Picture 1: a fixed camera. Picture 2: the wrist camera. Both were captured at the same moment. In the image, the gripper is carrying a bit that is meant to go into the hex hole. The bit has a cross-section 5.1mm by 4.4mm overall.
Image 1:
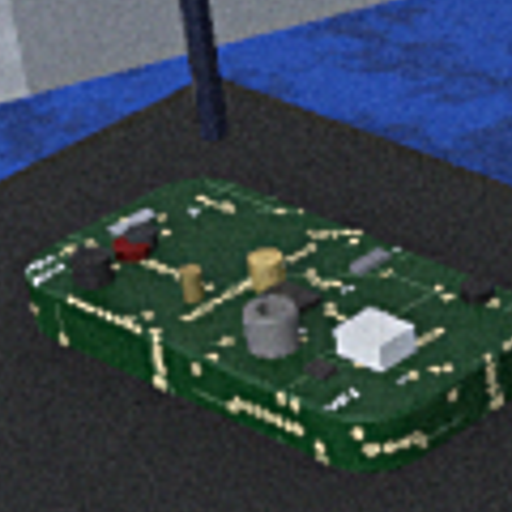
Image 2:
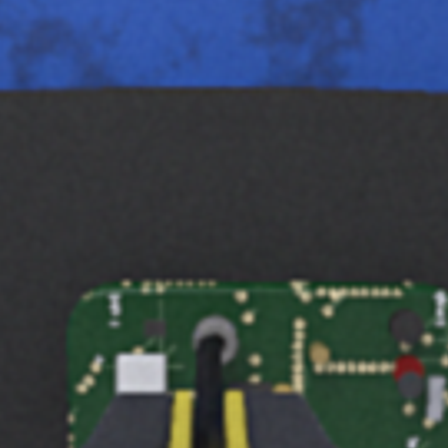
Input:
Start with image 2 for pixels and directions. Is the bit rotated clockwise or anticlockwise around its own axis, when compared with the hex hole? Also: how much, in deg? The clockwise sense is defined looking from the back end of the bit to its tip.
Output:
Unclear from this view: somewhere between 4 degrees clockwise and 31 degrees anticlockwise. I'd look again from closer, or from another side.

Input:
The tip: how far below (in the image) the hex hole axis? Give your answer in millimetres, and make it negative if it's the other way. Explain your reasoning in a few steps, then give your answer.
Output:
Tip at [209, 346], hex hole at [215, 344]
Gap along the axis ≈ 36.0 mm
Pushed straight in, it lands at [209, 311]
Its miss has a component of 33.3 px toward the top of the picture
Scale that way ≈ 4.5 px/mm
Offset = 33.3 / 4.5 = 7.4 mm
Final answer: -7.4

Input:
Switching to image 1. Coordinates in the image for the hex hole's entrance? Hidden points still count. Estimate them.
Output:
[269, 307]

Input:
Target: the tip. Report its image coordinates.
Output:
[215, 135]

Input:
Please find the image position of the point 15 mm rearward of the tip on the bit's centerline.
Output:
[201, 49]

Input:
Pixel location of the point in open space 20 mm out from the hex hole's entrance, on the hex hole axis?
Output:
[254, 203]

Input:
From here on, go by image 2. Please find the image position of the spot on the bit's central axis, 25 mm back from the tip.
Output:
[209, 379]

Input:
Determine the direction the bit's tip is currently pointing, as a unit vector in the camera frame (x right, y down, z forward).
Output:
[0.00, -0.25, 0.97]

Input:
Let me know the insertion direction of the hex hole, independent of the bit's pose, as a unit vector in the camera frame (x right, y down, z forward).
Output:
[0.00, -0.25, 0.97]

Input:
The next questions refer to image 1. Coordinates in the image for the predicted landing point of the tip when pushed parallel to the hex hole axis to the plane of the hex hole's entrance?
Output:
[245, 328]

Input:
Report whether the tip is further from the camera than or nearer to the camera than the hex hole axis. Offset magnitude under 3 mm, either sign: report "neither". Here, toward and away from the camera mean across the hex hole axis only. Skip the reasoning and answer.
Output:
Nearer

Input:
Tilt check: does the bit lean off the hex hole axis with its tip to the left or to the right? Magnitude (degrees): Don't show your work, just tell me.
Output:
0 degrees
